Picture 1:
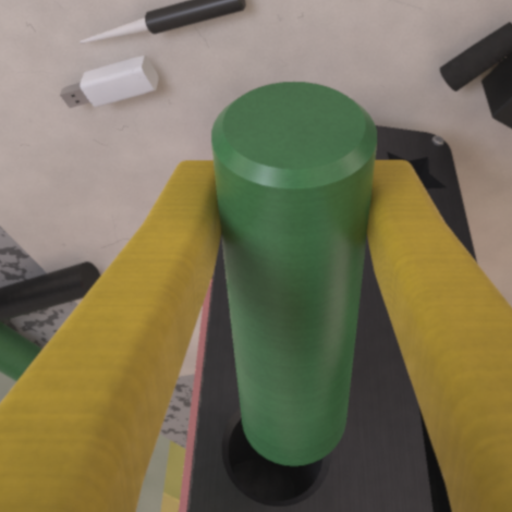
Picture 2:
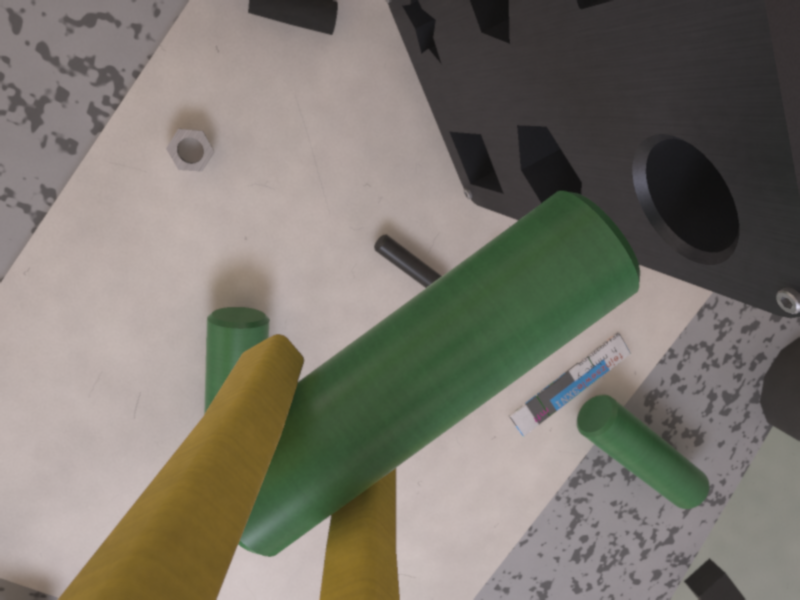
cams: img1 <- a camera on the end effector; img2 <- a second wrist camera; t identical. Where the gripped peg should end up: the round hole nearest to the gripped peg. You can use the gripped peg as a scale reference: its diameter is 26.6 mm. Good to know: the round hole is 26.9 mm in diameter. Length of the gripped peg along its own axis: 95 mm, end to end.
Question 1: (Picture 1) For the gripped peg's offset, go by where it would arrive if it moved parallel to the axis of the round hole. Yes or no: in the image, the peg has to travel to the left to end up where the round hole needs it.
Yes
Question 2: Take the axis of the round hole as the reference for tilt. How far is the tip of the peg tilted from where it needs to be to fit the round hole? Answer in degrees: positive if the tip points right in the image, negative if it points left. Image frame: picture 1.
+10.1°
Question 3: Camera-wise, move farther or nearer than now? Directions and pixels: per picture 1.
Nearer
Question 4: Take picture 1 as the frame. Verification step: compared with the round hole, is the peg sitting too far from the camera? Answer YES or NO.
YES
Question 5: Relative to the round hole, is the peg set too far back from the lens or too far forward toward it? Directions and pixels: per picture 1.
Too far back from the lens, 0.7 mm.
